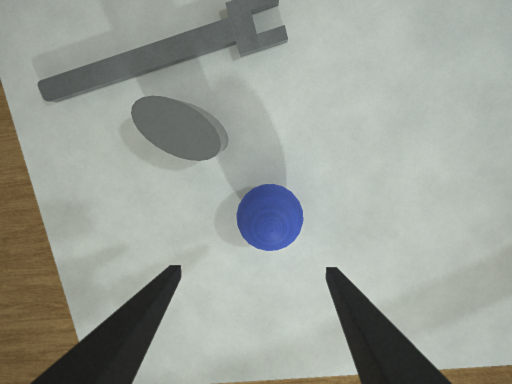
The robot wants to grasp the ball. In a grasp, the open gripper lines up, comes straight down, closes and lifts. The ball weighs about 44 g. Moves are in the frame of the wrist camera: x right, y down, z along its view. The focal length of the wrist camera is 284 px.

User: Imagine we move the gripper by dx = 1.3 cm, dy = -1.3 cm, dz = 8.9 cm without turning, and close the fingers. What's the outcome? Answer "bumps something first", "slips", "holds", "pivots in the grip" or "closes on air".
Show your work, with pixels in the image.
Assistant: Open fingertips: (228, 222) and (314, 222)
Their height above the table: 3.1 cm
Way in: clear.
The fingers overlap it by 2.1 cm from their tips.
Width at the pads: 5.0 cm
Once gripped, the pads press on it about 10° from head-on.
Weight: about 44 g
Center of mass: (269, 217), 0.3 cm horizontally from the middle of where it's gripped
The pads can hold that.
Answer: holds
